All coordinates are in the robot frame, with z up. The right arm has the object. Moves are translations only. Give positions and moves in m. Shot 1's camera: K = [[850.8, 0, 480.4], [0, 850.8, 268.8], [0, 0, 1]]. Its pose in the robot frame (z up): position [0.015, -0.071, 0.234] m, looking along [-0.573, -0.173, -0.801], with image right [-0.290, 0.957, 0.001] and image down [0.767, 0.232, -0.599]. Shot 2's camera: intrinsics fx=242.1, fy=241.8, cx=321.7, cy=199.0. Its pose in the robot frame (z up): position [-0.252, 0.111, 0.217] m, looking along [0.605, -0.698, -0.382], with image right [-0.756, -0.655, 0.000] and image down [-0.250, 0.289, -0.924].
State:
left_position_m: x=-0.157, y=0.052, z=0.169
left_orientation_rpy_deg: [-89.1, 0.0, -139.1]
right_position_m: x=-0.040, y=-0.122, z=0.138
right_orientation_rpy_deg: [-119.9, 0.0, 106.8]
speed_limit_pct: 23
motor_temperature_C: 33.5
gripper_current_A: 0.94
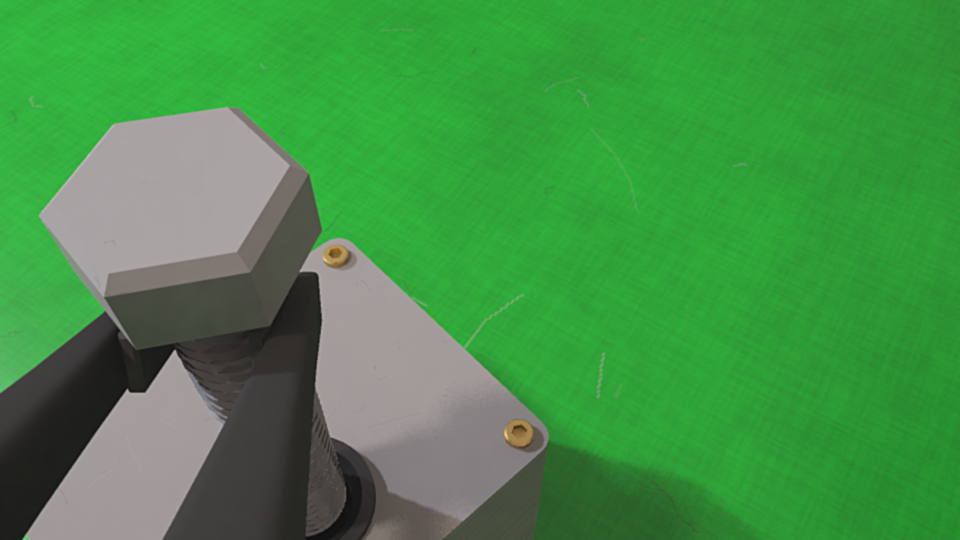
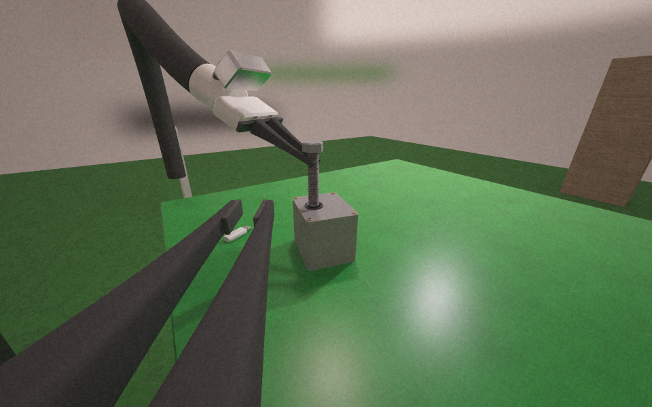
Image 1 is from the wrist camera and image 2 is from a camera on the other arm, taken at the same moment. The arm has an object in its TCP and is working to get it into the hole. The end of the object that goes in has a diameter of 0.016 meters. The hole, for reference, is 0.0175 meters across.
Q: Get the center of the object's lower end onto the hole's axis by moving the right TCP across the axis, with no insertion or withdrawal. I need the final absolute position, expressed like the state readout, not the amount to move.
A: x=-0.040, y=-0.122, z=0.138
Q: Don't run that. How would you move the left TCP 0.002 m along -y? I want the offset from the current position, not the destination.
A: x=0.000, y=-0.002, z=0.000
